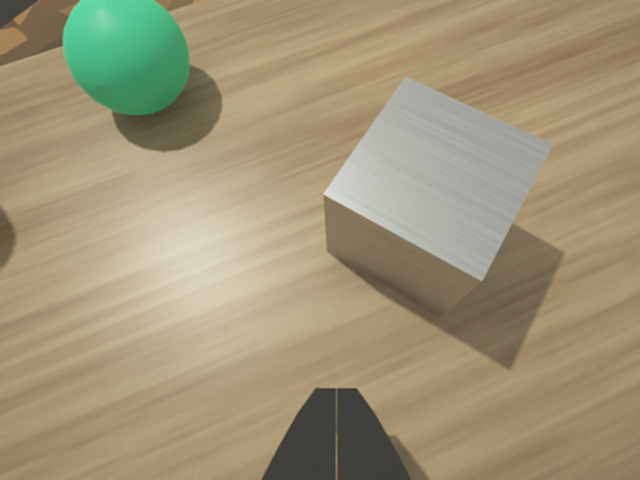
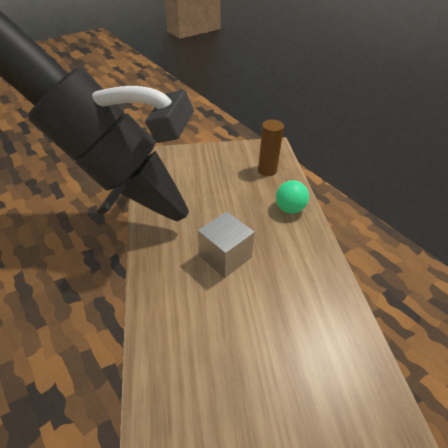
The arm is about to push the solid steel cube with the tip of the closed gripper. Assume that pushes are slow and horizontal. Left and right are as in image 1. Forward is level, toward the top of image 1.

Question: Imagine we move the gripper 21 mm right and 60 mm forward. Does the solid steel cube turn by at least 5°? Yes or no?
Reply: Yes

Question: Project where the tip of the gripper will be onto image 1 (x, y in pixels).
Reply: [407, 188]
